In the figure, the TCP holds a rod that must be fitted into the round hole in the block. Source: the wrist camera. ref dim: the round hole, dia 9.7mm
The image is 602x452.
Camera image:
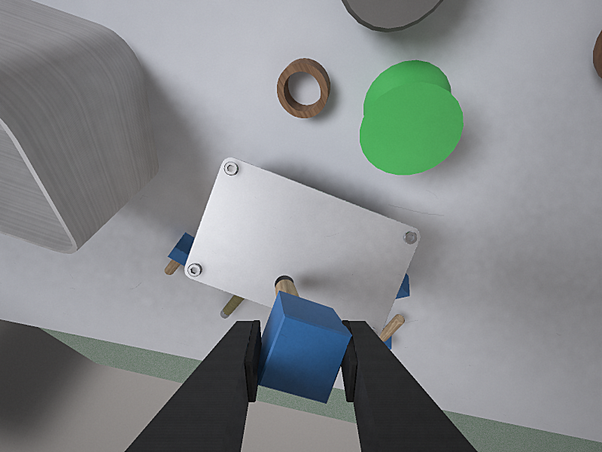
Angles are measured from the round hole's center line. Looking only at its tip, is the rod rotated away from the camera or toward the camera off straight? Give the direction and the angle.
Away from the camera, 2°
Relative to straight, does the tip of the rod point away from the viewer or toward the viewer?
away
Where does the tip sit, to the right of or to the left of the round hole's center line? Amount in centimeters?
0.04 cm right
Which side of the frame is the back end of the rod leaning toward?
Right
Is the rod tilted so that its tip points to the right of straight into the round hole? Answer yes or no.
no
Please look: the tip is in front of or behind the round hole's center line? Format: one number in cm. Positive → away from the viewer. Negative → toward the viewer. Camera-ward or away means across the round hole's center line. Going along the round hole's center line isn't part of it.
-0.12
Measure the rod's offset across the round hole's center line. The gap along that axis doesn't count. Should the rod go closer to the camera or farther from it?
Farther
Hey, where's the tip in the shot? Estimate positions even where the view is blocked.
(284, 288)
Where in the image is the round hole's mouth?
(284, 285)
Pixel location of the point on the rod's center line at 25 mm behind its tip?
(290, 307)
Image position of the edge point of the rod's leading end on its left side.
(277, 288)
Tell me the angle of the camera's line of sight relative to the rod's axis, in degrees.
17
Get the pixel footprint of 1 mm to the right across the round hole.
2.0
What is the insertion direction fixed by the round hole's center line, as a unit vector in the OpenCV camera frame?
[-0.03, -0.08, 1.00]
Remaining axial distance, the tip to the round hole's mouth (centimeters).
0.93 cm
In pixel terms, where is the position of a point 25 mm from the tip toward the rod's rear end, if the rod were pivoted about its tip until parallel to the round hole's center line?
(282, 309)
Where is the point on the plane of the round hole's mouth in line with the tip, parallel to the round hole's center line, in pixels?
(285, 282)
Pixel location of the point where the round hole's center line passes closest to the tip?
(283, 290)
